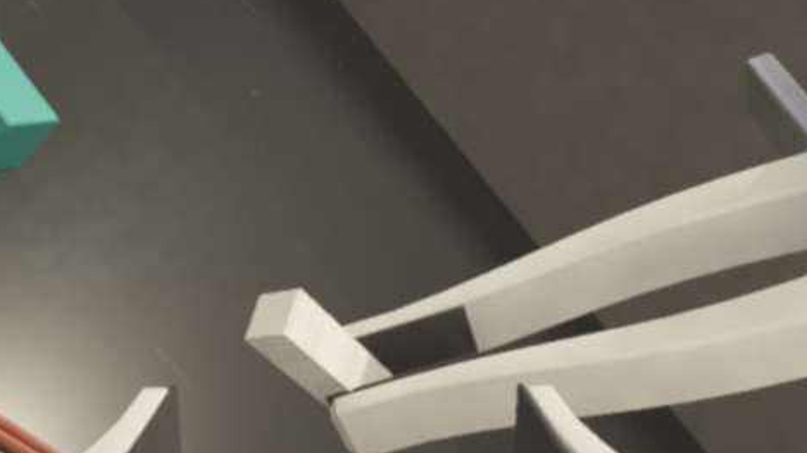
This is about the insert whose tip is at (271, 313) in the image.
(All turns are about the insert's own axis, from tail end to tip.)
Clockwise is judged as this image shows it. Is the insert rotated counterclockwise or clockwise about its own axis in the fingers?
clockwise

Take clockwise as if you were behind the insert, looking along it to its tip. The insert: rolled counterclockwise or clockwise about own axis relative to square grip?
counterclockwise

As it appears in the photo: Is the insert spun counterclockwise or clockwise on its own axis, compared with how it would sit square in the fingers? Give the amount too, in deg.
clockwise, 25.8°

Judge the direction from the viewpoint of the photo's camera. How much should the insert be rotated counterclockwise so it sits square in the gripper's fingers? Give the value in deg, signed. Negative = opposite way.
+25.8
